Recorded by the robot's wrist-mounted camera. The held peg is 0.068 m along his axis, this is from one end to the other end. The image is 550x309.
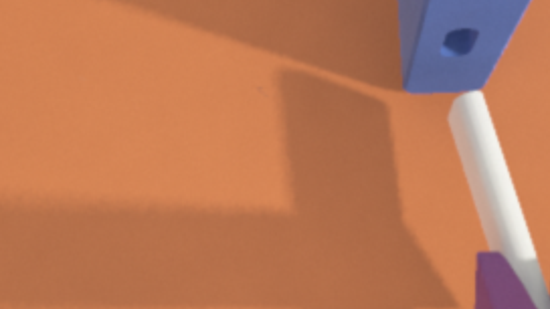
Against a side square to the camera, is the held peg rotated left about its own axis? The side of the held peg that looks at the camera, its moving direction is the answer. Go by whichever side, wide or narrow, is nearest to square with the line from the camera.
No
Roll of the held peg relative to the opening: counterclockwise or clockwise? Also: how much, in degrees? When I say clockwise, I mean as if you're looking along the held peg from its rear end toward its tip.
1° clockwise
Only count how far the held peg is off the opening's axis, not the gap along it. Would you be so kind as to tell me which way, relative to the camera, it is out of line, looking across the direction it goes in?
Away from the camera
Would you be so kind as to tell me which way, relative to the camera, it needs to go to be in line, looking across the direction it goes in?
Toward the camera
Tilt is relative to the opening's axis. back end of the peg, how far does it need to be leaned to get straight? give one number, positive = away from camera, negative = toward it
+3°
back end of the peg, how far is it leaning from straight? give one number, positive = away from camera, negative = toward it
-3°
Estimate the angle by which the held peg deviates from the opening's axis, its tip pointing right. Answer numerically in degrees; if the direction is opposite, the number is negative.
-13
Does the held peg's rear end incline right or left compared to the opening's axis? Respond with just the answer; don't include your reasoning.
Right
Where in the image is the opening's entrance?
(459, 43)
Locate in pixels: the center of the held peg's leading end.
(464, 106)
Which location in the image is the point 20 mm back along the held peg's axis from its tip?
(491, 190)
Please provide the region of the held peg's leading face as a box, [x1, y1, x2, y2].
[447, 91, 481, 120]
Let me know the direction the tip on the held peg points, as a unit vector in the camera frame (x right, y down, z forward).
[-0.26, -0.93, 0.25]
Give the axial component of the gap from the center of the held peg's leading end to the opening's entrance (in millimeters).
8.3
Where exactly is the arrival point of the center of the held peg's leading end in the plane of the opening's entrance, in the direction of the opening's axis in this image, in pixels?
(461, 70)
